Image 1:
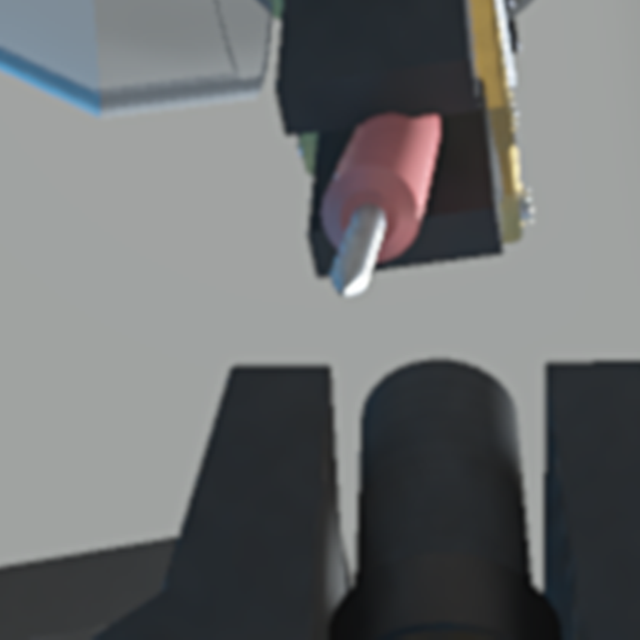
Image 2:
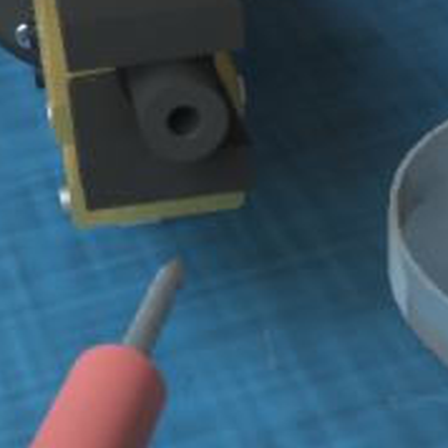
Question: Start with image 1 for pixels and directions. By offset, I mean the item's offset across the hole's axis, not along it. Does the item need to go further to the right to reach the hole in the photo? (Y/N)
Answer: Y
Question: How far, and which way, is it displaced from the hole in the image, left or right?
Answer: 7.5 mm left
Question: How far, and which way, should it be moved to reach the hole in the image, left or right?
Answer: 7.5 mm right
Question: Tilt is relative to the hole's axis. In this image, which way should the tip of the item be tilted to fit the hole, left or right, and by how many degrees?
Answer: Right, 4 degrees
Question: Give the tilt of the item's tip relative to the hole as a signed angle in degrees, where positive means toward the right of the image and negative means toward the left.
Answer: -4°
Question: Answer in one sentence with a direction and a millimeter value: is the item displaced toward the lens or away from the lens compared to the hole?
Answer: It is displaced 4.6 mm away from the lens.
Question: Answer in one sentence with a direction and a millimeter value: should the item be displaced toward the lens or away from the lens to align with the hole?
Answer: It should be displaced 4.6 mm toward the lens.
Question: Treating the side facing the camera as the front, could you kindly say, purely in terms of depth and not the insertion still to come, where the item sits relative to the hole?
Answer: Behind it
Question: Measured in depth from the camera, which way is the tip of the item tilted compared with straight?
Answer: Toward the camera
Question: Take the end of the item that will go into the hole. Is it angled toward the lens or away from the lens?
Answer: Toward the lens
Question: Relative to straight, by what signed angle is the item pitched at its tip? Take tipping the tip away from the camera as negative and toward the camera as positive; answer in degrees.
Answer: +20°
